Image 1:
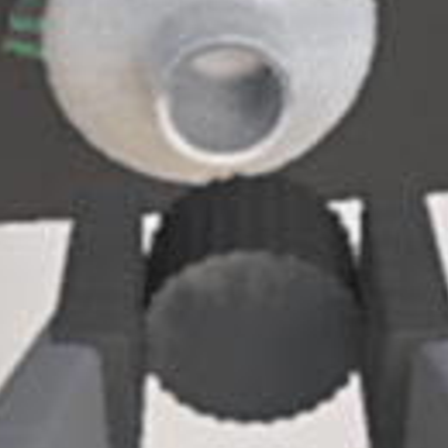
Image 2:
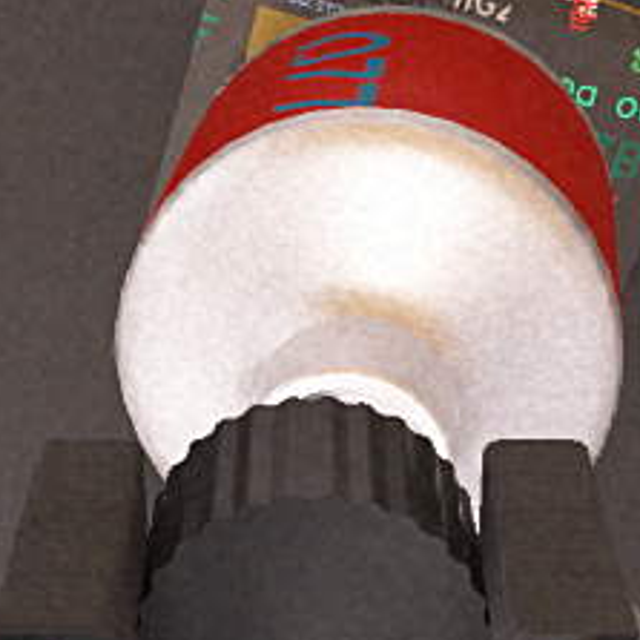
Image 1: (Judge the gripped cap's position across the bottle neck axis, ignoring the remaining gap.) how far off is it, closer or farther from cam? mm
farther, 8.6 mm

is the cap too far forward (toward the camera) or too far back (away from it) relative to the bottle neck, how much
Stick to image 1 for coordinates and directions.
too far back, 8.6 mm

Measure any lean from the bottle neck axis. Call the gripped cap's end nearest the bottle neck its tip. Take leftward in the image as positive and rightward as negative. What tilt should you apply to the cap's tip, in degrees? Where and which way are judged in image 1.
6°
